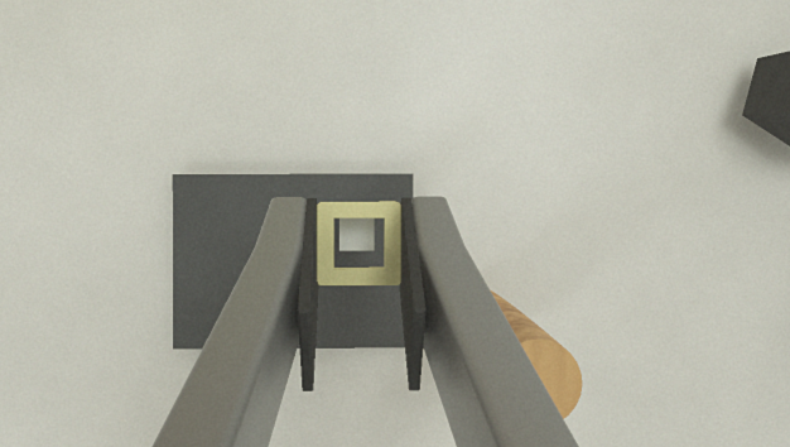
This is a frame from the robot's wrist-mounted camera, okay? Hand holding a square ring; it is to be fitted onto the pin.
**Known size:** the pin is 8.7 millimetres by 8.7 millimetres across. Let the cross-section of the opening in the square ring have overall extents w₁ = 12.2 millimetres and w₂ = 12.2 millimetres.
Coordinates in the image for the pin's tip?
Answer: [356, 233]
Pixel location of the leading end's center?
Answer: [358, 242]
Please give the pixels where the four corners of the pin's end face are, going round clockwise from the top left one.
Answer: [339, 216], [373, 216], [374, 250], [339, 250]
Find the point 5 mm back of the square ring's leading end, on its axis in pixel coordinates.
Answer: [359, 243]
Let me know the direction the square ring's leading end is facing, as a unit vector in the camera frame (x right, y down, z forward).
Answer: [0.00, 0.00, 1.00]
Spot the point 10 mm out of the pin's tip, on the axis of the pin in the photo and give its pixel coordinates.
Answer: [357, 235]
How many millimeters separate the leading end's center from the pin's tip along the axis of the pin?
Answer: Unclear from nearly end-on: roughly 3 to 22 mm. A side view would help.
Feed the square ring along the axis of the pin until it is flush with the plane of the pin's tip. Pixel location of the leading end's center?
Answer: [358, 239]
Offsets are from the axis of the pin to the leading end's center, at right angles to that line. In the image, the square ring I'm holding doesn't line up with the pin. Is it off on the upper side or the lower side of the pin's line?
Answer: lower
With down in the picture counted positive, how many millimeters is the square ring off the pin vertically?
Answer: 1.6 mm
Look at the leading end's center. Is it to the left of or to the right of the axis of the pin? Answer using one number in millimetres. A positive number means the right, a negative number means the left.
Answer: 0.4
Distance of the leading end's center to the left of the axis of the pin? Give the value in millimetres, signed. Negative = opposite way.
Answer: -0.4
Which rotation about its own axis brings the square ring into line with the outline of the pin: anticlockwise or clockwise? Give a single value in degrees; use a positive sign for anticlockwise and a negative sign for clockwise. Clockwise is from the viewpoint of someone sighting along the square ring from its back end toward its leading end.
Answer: 0
